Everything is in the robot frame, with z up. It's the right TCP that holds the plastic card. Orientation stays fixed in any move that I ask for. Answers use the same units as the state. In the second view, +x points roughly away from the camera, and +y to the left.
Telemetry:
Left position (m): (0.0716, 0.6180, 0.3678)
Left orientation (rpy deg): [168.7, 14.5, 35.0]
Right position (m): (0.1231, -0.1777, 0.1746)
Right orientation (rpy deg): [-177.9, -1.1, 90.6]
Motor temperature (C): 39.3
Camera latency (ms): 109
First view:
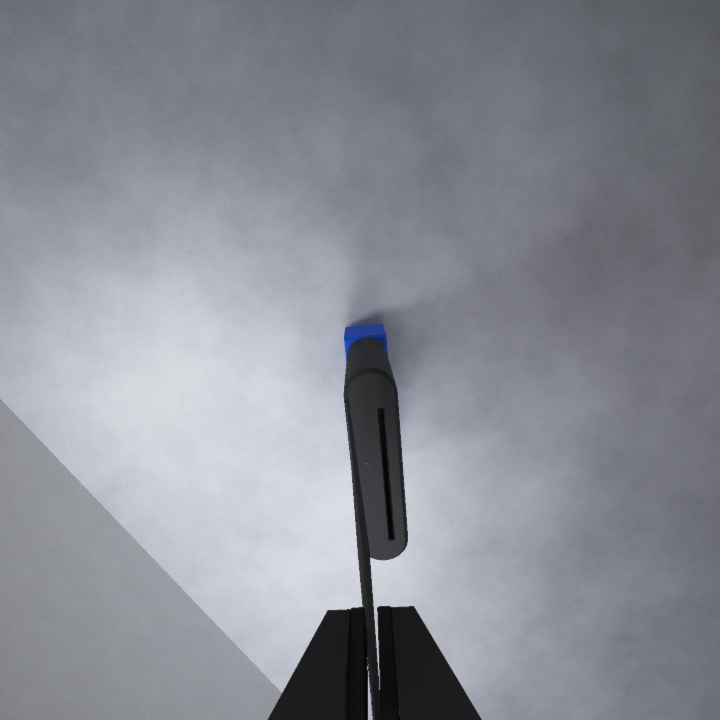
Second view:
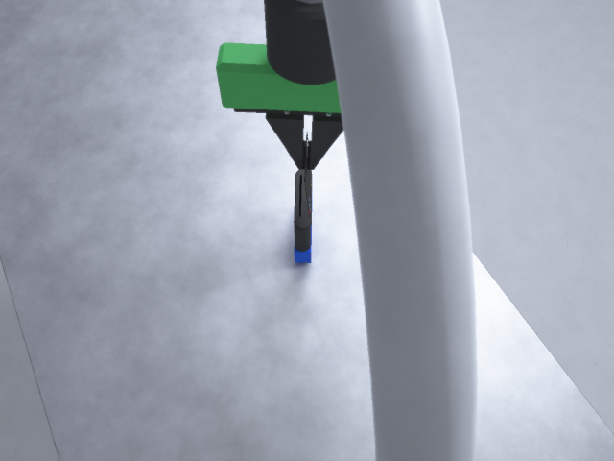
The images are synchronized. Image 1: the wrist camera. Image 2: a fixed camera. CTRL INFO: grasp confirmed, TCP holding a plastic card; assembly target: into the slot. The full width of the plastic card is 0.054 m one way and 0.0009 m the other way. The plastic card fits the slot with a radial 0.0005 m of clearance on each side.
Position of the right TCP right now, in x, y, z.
(0.1231, -0.1777, 0.1746)
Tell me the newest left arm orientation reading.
[168.7, 14.5, 35.0]
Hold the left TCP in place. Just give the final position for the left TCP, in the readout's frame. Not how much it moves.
(0.0716, 0.6180, 0.3678)
